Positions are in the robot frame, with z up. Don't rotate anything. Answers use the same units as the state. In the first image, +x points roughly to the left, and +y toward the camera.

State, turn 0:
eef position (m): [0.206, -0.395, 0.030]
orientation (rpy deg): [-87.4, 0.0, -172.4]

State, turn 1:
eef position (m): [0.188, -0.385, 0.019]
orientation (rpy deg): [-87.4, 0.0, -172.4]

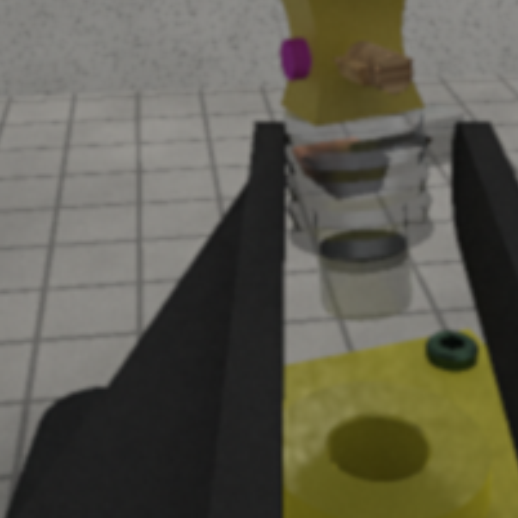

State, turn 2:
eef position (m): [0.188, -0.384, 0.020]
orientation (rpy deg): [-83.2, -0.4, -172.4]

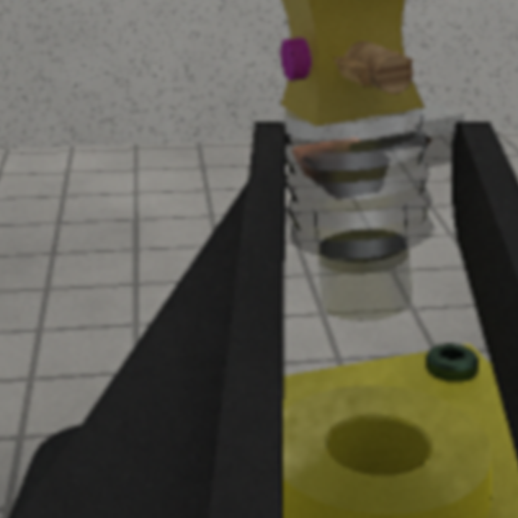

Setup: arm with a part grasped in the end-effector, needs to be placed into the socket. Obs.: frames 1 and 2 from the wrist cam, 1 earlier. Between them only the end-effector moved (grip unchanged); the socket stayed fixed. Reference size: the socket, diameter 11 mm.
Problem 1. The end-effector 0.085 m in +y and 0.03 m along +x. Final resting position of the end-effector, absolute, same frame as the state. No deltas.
[0.218, -0.299, 0.020]
